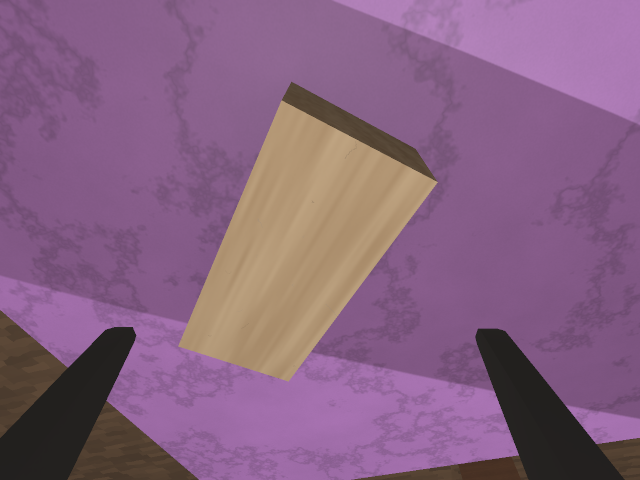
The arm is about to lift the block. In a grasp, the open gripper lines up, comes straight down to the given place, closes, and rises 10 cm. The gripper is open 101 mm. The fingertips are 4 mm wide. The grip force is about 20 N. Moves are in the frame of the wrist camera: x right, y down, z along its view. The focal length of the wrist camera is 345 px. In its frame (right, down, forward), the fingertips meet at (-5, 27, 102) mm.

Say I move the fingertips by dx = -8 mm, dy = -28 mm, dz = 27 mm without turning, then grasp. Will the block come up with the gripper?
Yes

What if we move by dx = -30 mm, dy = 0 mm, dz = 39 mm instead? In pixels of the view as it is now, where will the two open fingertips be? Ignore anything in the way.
(111, 306) and (357, 306)

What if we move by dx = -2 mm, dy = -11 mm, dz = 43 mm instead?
(183, 278) and (424, 278)

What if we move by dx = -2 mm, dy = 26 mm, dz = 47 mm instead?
(187, 362) and (422, 363)

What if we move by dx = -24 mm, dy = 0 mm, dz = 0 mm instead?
(53, 331) and (393, 332)
